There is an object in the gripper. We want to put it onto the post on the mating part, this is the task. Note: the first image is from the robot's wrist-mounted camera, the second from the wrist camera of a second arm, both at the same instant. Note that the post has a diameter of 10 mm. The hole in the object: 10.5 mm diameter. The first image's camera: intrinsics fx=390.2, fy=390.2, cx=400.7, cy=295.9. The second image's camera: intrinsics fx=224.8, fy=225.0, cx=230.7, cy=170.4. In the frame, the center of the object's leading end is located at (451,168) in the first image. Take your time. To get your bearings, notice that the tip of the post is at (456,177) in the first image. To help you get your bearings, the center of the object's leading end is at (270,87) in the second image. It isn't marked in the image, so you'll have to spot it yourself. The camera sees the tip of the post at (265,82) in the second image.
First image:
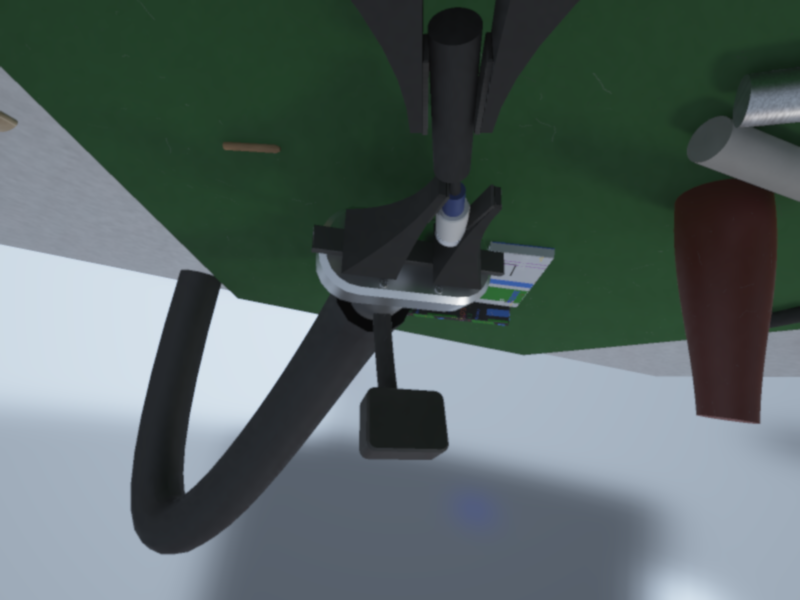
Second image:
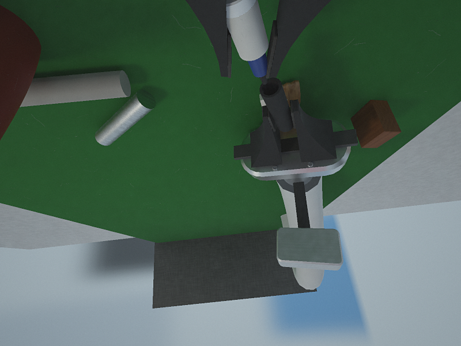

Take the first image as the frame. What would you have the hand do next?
Swing the object's rear end 2° right and 6° toward the camera, pivoting on its leading end. Move the object 1.9 mm right. Then guide it straight on.

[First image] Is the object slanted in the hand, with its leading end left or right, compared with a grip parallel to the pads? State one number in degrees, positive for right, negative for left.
3
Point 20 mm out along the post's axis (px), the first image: (459,145)
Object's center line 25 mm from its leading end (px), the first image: (453,116)
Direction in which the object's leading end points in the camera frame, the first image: [0.11, 0.35, 0.93]
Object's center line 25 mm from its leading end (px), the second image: (278,107)
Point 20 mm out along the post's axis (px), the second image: (272,102)
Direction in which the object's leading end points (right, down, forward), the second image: [-0.39, -0.23, -0.89]
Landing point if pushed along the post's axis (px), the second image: (268,81)
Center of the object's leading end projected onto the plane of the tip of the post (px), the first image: (451,176)
